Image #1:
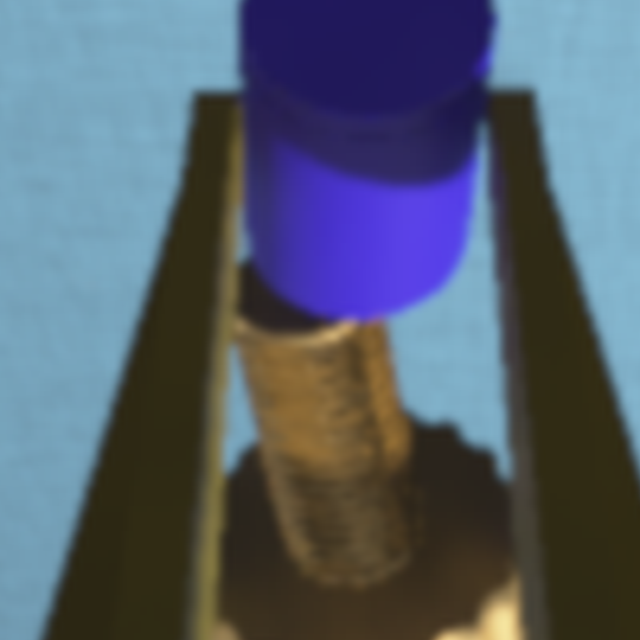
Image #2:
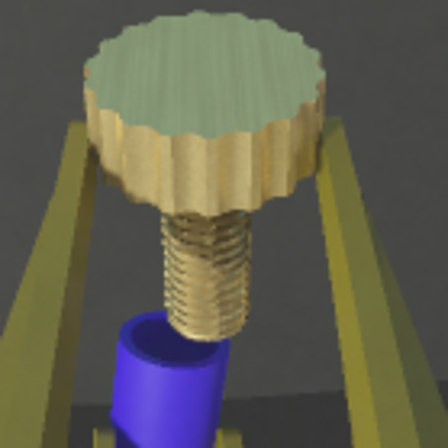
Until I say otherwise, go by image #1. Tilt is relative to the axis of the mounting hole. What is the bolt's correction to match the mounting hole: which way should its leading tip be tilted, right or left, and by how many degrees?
Right, 9 degrees
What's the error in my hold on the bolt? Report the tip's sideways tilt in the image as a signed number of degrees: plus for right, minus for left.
-9°
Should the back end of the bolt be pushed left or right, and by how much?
Left, 9°
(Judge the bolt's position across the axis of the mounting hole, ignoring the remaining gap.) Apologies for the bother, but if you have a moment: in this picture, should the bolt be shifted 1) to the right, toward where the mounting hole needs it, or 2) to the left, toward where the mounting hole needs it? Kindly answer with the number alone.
1
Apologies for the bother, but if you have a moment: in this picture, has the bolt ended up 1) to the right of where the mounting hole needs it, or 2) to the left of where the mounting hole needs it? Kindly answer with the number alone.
2
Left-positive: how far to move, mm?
-5.3 mm
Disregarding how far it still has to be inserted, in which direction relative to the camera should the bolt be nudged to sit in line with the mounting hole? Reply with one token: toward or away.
away
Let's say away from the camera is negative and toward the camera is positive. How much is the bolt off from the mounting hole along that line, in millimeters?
+2.6 mm
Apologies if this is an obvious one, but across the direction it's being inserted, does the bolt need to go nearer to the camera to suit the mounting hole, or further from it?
further
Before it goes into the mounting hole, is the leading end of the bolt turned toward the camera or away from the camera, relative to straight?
away
